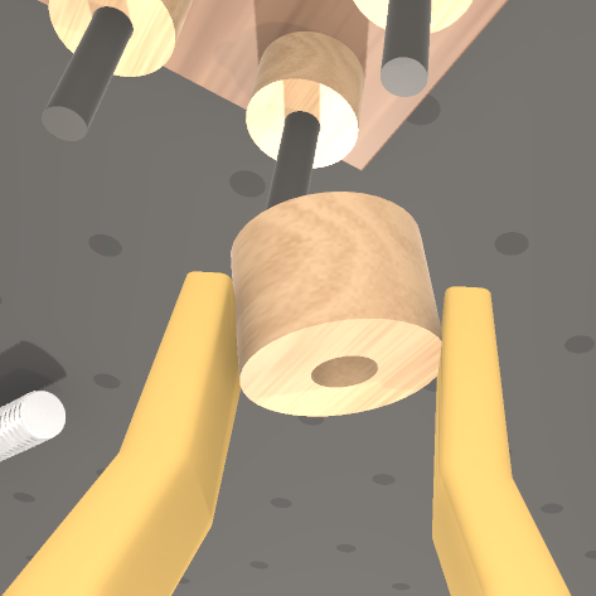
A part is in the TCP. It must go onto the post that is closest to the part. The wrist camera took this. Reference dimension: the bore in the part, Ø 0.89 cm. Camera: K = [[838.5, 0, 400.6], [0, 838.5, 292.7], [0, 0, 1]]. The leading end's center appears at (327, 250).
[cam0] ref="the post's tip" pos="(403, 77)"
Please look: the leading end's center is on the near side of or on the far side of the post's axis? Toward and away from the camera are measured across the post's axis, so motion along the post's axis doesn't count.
Near side

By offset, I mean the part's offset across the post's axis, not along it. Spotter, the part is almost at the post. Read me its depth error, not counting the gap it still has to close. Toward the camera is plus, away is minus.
+0.7 mm

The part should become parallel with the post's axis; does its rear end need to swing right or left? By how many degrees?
Left, 13 degrees

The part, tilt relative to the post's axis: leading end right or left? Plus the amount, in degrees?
Left, 13 degrees

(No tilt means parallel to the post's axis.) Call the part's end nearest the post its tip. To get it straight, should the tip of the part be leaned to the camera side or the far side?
Lean it 7° to the far side.

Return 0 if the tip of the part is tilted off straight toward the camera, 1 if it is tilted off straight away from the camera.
0
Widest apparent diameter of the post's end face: 47 px
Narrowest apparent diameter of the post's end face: 39 px
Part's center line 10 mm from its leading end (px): (335, 310)
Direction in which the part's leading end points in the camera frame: [-0.16, -0.84, 0.52]
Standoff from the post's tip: 4.42 cm
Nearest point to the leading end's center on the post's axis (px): (388, 261)
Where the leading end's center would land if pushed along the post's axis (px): (354, 67)
